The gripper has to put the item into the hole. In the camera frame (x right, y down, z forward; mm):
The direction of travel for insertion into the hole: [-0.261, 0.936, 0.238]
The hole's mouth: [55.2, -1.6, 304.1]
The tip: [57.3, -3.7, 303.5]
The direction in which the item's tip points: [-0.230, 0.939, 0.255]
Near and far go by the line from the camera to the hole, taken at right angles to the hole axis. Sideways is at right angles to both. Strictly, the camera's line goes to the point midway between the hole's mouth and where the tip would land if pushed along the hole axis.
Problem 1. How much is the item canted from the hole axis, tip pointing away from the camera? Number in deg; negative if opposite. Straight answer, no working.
1
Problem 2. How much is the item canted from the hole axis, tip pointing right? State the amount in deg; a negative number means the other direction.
2
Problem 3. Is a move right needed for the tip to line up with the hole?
No
